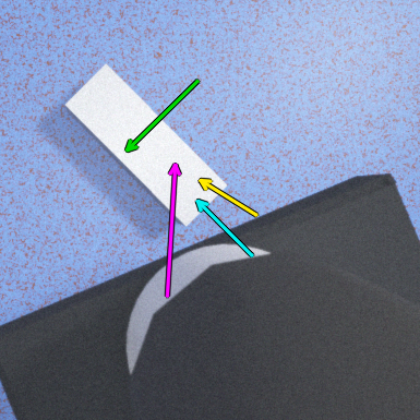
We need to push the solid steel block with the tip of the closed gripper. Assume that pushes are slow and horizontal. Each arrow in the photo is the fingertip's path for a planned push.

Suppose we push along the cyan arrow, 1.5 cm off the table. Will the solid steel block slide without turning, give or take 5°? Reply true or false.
true
